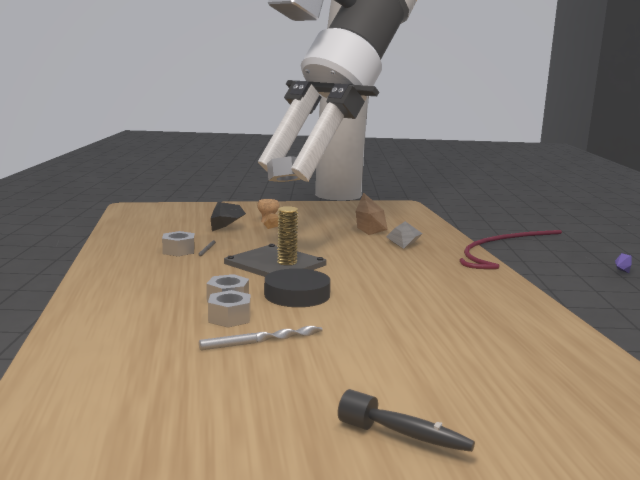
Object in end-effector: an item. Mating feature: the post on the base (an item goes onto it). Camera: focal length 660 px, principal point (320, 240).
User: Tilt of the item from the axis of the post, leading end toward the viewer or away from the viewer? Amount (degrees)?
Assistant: toward, 22°
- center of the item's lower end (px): (287, 178)
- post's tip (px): (288, 208)
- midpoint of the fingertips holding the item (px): (282, 171)
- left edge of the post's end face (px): (278, 208)
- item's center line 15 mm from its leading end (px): (285, 162)
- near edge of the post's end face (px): (288, 210)
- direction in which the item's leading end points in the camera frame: [0.10, 0.99, -0.10]
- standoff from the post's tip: 27.8 mm
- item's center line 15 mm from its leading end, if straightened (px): (287, 162)
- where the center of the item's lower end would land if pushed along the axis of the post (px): (286, 206)
